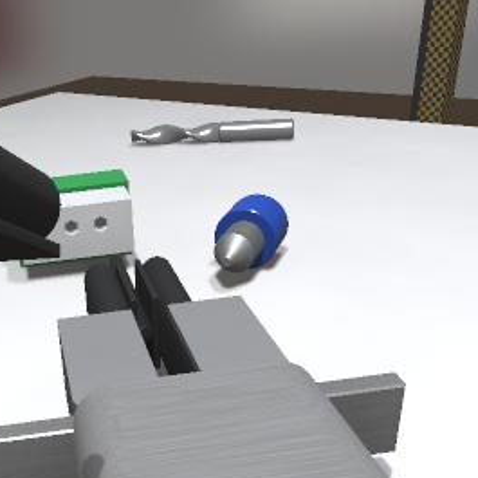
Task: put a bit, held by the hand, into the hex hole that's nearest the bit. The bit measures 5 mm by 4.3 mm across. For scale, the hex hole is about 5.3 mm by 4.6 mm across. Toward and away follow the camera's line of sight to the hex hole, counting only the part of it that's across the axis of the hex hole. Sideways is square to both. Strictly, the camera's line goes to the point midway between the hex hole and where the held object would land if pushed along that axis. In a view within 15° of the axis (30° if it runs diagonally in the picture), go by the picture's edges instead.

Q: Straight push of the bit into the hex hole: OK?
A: Yes. It's lined up and straight, so guide it straight in.

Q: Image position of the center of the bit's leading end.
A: (115, 261)

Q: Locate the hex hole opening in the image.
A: (100, 224)

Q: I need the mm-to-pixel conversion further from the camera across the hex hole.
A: 2.4

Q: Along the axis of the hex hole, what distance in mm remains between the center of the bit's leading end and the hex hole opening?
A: 41 mm

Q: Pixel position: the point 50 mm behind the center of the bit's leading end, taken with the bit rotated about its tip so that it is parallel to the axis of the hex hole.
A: (140, 323)

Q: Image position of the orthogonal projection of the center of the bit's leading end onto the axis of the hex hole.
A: (115, 261)

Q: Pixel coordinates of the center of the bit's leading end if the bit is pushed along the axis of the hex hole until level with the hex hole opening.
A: (100, 224)
